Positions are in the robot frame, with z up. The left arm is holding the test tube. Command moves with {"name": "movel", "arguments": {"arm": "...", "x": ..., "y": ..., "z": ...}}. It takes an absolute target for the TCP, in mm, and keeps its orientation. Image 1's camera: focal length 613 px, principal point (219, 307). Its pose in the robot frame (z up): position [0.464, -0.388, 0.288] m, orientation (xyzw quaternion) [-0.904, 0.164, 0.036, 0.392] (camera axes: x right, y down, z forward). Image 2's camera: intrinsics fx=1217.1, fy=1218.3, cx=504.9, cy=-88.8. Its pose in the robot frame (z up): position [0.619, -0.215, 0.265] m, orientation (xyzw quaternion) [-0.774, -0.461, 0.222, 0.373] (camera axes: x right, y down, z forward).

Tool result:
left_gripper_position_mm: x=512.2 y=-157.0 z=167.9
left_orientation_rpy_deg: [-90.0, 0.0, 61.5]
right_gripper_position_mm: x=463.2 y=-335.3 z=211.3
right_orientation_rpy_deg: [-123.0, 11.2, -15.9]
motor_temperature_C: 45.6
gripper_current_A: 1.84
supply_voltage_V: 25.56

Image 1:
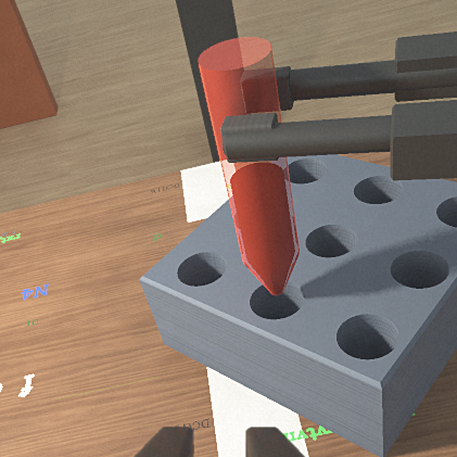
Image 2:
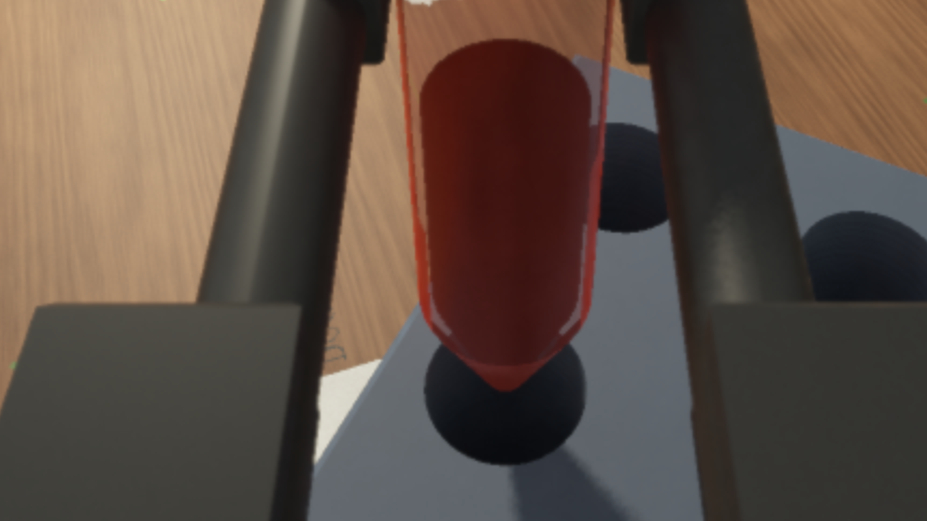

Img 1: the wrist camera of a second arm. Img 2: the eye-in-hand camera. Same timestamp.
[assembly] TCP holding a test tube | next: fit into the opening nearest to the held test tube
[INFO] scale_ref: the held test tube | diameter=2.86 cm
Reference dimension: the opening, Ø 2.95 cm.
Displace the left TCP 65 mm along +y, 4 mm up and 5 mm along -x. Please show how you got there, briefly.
Now at x=512.2 y=-157.0 z=167.9
Move by x=-5.0 y=65.0 z=4.0
x: 512.2 - 5.0 = 507.2
y: -157.0 + 65.0 = -92.0
z: 167.9 + 4.0 = 171.9
=> {"name": "movel", "arguments": {"arm": "left", "x": 507.2, "y": -92.0, "z": 171.9}}
